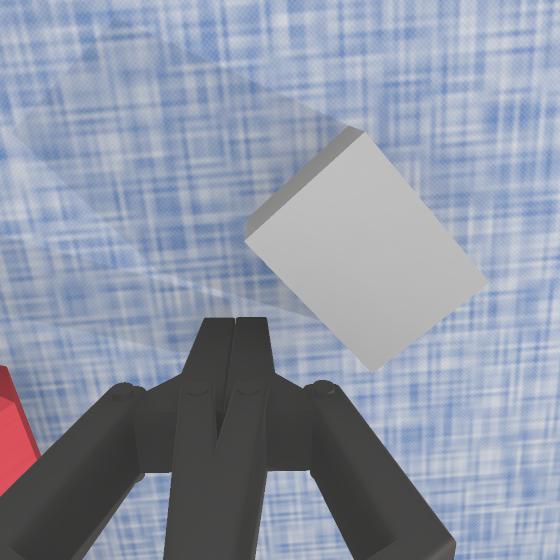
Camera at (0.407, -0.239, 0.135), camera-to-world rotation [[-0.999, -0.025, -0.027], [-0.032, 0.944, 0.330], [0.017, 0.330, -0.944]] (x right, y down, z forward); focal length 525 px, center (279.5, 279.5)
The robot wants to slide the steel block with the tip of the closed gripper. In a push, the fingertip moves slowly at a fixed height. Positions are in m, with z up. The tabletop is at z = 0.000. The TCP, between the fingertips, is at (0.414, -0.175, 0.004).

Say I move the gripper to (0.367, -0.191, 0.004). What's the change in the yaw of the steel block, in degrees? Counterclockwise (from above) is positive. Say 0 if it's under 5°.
47

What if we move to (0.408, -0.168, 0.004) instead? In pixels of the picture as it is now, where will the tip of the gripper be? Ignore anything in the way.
(258, 365)

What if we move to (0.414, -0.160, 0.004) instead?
(236, 391)

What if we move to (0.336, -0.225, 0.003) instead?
(550, 166)

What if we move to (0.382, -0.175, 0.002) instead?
(351, 340)
